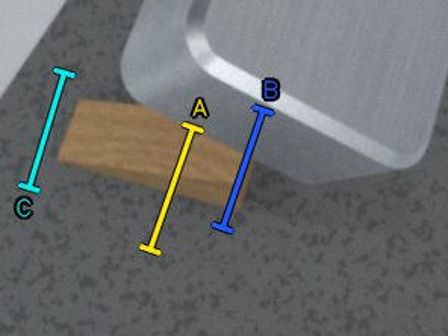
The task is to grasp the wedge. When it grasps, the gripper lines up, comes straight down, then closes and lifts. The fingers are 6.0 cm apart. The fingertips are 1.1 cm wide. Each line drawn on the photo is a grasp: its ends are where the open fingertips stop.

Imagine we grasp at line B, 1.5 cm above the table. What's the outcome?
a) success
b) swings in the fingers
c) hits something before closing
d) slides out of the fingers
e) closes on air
a
